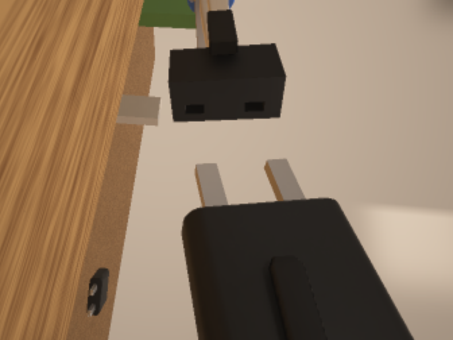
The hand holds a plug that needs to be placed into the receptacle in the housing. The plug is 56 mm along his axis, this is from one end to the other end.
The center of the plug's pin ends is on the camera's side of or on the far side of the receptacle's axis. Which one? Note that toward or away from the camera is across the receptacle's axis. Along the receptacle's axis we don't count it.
camera's side

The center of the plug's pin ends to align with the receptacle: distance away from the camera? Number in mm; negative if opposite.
3

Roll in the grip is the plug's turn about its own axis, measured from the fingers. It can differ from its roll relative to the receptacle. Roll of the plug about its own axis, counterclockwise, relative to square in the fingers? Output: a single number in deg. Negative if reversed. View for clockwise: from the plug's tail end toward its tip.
-5

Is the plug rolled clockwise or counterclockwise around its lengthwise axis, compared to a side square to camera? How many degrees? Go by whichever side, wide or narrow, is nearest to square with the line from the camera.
clockwise, 22°

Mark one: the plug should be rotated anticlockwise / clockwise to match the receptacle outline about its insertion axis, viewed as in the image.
anticlockwise

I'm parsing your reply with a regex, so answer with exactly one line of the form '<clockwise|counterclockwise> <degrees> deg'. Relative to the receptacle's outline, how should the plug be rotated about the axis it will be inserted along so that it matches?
counterclockwise 9 deg

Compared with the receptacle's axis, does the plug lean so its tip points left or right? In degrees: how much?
left, 9°

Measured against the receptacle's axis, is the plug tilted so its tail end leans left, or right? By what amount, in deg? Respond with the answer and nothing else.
right, 9°

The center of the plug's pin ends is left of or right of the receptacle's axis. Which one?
right

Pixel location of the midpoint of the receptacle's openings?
[224, 108]

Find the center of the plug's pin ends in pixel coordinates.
[240, 164]

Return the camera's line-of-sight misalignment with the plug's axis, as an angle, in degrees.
54°

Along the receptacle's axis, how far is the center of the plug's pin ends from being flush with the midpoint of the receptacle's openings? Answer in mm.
28 mm

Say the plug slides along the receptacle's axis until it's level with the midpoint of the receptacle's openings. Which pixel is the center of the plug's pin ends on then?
[231, 101]
